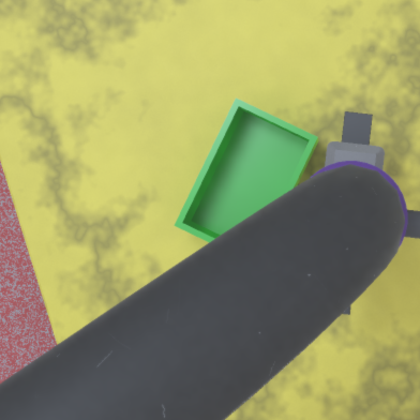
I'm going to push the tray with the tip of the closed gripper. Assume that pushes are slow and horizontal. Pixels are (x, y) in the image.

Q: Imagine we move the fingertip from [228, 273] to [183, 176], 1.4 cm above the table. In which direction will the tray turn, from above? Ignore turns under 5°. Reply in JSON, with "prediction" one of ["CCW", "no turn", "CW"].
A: {"prediction": "CW"}

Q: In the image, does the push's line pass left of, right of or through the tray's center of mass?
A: Left of it

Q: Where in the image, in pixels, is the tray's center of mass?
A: [249, 181]

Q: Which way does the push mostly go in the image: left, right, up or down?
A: up
